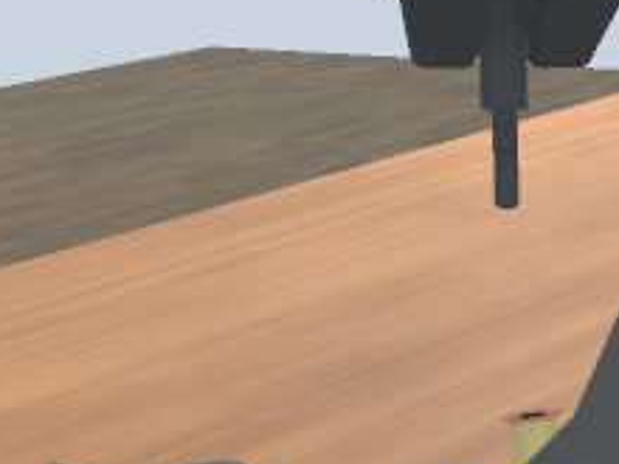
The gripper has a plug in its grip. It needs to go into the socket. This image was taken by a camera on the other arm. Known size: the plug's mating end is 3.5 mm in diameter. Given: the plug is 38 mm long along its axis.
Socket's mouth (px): [532, 415]
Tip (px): [507, 207]
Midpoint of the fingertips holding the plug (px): [499, 15]
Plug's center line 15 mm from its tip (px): [504, 101]
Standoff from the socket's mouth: 31.1 mm
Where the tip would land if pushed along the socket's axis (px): [534, 420]
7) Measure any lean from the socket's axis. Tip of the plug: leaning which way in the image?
Left
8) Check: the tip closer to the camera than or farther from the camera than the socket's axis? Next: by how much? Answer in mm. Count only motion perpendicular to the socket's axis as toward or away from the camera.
Can't tell exactly from this view: somewhere between 8.0 mm closer and 2.0 mm farther. A closer look or another angle would help.
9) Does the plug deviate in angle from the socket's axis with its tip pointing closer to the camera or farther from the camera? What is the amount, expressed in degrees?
3 degrees farther
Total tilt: 7 degrees
